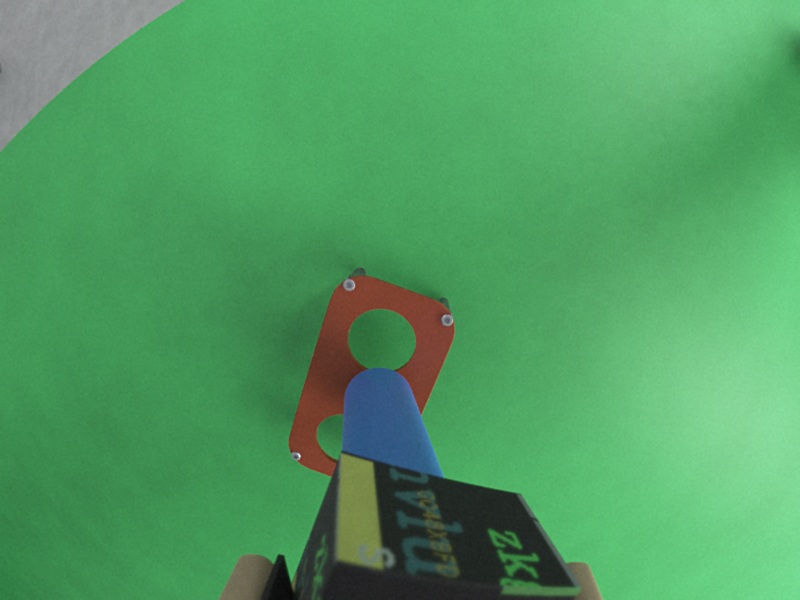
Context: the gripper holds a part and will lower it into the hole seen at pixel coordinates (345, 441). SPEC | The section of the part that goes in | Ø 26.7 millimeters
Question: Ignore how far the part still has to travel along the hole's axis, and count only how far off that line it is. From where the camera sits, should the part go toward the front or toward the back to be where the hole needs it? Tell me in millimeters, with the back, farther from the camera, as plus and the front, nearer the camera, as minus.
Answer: +29.7 mm
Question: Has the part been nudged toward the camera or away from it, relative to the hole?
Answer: Toward it
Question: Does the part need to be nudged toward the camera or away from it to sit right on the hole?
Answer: Away from it
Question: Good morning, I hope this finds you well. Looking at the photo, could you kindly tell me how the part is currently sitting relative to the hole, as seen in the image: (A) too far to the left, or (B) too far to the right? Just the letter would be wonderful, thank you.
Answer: B
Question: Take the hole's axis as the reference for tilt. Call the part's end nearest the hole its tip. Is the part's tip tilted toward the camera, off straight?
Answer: No.
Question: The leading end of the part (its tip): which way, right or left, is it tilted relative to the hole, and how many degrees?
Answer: Left, 7.4°
